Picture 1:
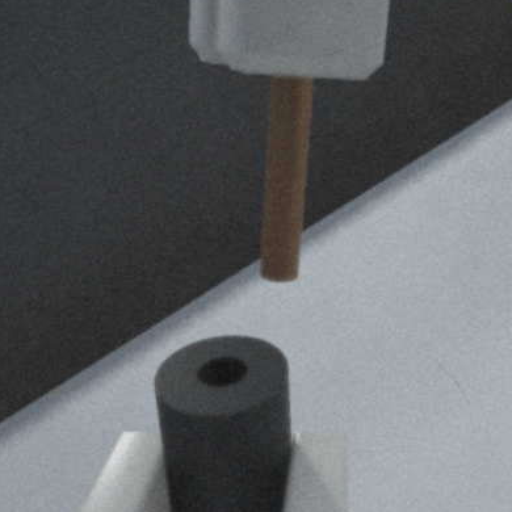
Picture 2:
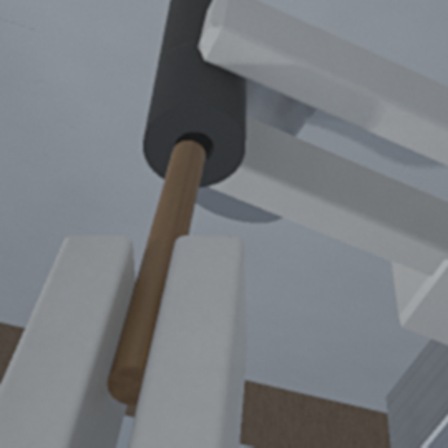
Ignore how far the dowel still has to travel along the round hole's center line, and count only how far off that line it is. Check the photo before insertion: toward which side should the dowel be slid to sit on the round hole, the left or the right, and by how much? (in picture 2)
The right, 0.6 mm

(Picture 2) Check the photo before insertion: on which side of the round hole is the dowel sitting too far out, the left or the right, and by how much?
The left, 0.6 mm

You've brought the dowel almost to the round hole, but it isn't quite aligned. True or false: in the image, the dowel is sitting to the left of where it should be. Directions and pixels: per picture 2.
True

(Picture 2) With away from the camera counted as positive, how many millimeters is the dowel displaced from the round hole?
-7.0 mm

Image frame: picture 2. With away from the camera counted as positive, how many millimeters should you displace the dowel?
7.0 mm

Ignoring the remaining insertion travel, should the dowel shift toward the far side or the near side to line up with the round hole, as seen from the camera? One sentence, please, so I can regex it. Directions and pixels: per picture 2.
It should shift toward the far side.

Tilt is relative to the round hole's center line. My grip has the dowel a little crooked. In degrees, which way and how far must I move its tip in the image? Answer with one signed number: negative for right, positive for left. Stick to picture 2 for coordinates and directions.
4°

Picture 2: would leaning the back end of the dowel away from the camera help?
yes

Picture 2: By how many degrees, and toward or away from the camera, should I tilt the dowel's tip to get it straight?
7 degrees, toward the camera.

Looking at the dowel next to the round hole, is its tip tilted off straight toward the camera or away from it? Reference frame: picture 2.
Its tip is tilted off away from the camera.
